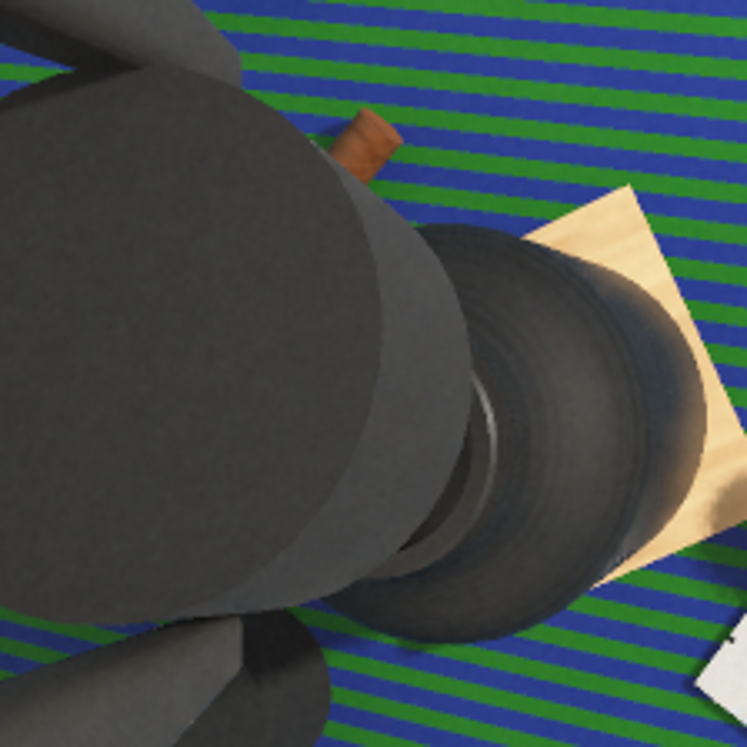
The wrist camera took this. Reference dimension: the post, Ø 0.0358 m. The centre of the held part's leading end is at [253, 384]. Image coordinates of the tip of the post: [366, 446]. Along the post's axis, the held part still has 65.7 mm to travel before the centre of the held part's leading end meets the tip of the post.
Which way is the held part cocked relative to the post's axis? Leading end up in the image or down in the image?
Down
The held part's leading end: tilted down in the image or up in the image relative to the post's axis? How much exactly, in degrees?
Down, 7.1°
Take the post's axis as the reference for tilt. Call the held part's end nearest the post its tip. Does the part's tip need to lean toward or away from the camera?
It needs to lean toward the camera.
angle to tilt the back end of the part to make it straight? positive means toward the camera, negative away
-3.5°
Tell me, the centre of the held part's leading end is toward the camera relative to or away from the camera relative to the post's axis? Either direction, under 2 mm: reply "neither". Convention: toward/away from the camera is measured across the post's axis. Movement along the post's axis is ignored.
Toward
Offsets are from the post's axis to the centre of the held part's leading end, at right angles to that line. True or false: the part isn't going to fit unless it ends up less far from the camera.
False
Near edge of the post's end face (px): [489, 434]
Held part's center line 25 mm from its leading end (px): [129, 344]
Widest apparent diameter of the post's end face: 256 px
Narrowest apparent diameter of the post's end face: 242 px
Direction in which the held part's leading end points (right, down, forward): [0.15, 0.13, 0.98]
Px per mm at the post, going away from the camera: 7.1
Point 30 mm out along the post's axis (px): [278, 461]
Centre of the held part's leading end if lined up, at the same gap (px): [122, 487]
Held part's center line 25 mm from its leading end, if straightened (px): [112, 389]
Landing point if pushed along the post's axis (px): [457, 376]
